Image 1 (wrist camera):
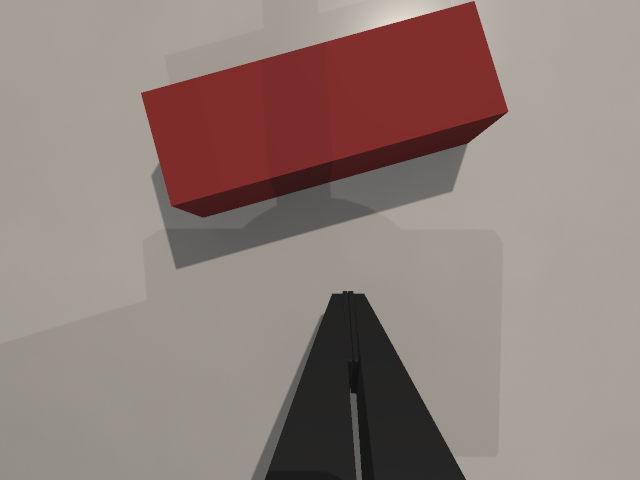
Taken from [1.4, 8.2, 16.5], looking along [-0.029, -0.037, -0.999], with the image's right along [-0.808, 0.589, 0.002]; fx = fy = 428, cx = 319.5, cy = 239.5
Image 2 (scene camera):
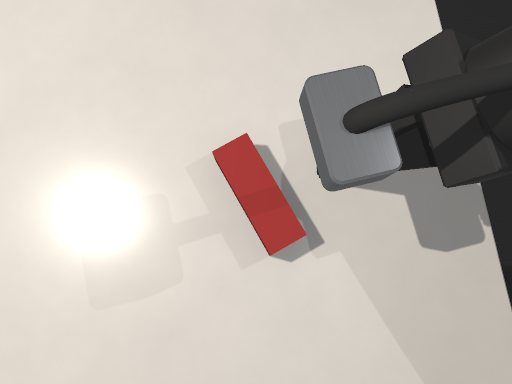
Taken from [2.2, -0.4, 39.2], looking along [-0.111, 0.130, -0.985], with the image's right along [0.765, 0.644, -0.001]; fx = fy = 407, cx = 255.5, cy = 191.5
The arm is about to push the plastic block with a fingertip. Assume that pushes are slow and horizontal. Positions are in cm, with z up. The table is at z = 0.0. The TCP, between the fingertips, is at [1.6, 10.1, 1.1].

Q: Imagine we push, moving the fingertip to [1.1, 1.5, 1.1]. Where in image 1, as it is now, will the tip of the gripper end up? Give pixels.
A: [218, 108]

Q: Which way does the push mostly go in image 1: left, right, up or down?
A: up

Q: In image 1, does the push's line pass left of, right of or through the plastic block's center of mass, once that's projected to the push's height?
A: Left of it

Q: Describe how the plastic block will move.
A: It slides, and turns clockwise by about 35° (seen from above).

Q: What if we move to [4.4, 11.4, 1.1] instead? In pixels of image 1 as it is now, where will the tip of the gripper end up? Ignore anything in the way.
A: [304, 384]

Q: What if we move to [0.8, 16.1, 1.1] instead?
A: [464, 431]

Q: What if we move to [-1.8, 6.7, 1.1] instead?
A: [364, 176]
